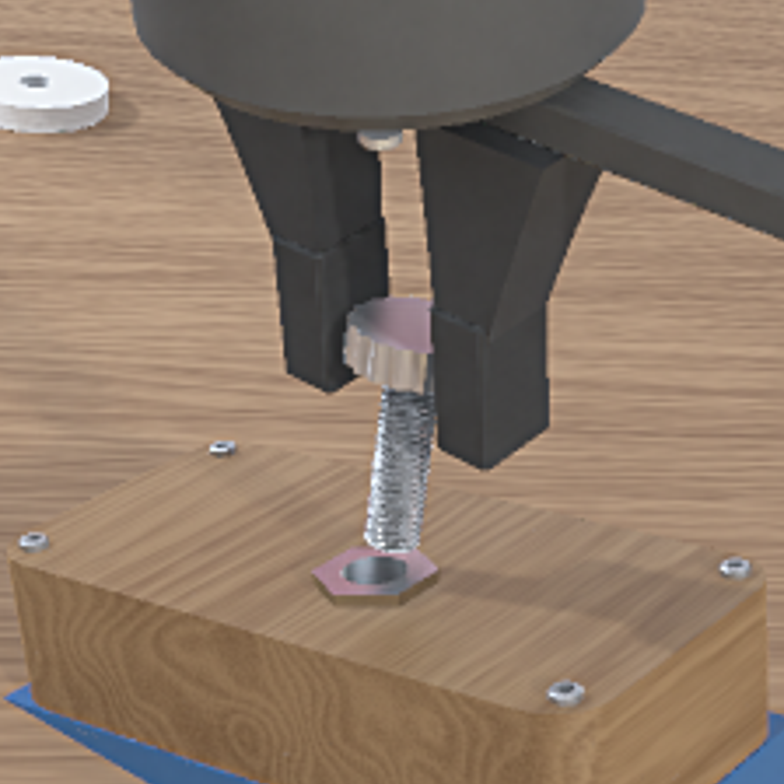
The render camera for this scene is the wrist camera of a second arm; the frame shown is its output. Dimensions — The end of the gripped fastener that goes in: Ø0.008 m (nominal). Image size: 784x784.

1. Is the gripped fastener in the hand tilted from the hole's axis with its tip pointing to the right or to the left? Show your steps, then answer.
Tip at (392, 540)
30 mm back along its center line: (416, 346)
If it were straight, that would be at (373, 339)
The difference has a component of 41.7 px to the right
At about 7.42 px/mm, that's 41.7 / 7.42 = 5.6 mm
Its back end leans asin(5.6 / 30) = 11° that way, so its tip points to the left
=> Left
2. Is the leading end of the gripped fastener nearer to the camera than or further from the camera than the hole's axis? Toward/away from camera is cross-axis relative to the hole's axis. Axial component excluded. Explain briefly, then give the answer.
Tip at (392, 540), hole at (375, 570)
Gap along the axis ≈ 3.0 mm
Pushed straight in, it lands at (393, 559)
Its miss has a component of 8.5 px further from the camera
Scale that way ≈ 2.95 px/mm
Offset = 8.5 / 2.95 = 2.9 mm
=> Further
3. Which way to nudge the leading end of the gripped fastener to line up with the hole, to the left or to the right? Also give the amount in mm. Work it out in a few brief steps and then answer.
Tip at (392, 540), hole at (375, 570)
Gap along the axis ≈ 3.0 mm
Pushed straight in, it lands at (393, 559)
Its miss has a component of 19.9 px to the right
Scale that way ≈ 7.1 px/mm
Offset = 19.9 / 7.1 = 2.8 mm
=> Left, 2.8 mm
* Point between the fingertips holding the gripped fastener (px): (415, 399)
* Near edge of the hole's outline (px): (376, 584)
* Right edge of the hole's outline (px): (408, 566)
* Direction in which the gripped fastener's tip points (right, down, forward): [-0.14, 0.87, 0.48]
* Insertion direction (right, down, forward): [0.06, 0.90, 0.43]
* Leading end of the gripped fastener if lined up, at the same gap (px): (373, 551)
